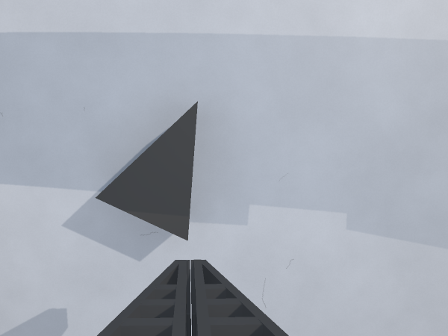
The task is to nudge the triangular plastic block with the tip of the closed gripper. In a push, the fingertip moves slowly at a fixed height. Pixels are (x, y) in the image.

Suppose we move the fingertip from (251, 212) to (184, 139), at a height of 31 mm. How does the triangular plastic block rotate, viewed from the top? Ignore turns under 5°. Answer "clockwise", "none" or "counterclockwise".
counterclockwise
